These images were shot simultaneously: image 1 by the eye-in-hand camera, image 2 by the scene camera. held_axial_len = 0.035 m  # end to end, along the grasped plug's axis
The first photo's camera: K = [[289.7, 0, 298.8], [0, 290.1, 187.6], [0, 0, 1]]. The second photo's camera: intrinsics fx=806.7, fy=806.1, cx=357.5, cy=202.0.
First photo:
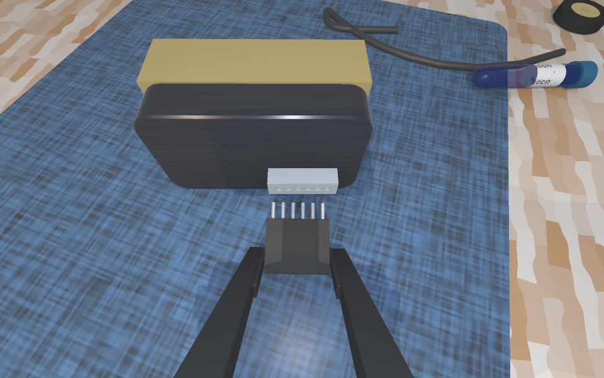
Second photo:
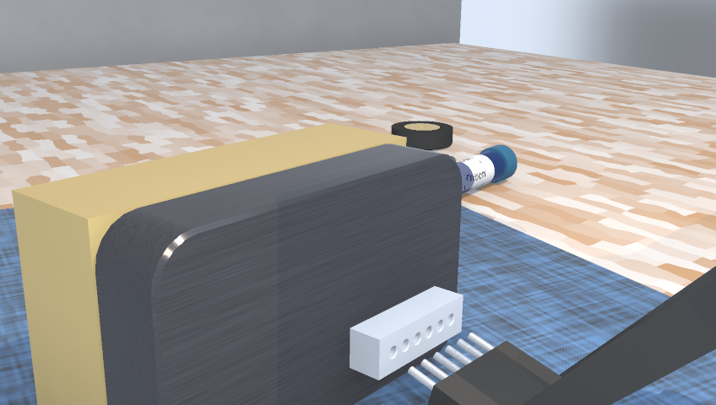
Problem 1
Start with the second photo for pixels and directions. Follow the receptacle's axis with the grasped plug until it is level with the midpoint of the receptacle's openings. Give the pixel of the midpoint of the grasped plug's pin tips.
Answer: (417, 342)
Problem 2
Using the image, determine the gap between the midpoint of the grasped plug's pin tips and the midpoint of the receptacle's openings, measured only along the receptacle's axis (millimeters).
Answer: 7.5 mm
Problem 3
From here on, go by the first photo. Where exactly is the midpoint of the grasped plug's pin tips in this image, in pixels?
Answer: (298, 202)
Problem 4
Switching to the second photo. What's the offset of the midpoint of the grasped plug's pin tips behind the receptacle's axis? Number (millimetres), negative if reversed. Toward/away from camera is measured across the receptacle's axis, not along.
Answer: -1.4
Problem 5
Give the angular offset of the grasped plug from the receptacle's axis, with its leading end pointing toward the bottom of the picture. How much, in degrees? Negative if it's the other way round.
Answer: -13.5
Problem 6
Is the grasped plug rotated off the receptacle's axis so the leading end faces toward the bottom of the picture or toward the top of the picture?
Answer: Up
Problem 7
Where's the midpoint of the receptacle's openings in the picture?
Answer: (423, 335)
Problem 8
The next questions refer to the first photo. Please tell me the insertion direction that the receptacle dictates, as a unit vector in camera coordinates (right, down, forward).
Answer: [-0.01, -0.87, 0.49]
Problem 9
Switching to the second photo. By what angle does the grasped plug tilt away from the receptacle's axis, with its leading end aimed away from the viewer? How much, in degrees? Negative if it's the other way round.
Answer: -7.0
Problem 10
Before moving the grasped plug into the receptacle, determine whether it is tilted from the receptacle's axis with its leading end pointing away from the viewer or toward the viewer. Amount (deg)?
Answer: Toward, 7.0 degrees
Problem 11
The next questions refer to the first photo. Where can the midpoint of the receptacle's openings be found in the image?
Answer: (302, 189)
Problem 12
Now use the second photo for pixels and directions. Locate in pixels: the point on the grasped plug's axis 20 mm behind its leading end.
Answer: (505, 397)
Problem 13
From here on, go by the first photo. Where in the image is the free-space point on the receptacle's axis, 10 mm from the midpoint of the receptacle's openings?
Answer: (302, 206)
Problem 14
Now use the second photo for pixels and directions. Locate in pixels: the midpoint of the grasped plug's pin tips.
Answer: (441, 351)
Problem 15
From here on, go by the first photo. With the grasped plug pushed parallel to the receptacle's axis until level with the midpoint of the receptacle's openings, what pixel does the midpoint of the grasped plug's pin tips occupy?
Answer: (298, 190)
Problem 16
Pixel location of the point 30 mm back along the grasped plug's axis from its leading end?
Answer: (297, 262)
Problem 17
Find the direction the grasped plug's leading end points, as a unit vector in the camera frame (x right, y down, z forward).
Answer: [0.02, -0.97, 0.25]
